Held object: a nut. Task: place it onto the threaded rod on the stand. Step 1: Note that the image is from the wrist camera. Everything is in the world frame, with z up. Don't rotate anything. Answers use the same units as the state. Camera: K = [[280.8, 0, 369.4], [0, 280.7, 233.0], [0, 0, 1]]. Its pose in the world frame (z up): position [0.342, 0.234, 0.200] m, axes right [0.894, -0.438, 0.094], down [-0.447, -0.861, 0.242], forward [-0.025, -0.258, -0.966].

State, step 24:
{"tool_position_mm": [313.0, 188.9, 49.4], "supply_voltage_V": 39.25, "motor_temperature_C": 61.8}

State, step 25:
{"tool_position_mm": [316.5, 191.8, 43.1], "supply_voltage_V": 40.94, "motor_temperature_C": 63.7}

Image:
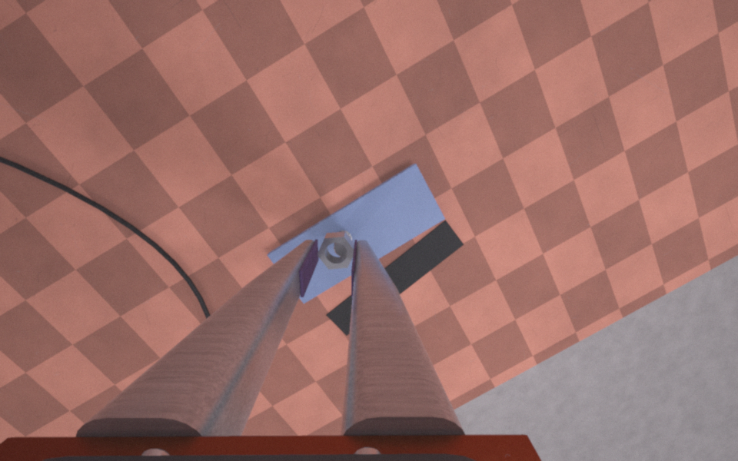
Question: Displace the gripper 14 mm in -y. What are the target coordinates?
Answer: [316.5, 177.8, 43.1]
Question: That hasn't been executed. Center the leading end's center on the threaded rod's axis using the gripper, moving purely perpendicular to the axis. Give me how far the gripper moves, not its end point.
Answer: [2.4, -2.8, 0.0]
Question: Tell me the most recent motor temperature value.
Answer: 63.7 C
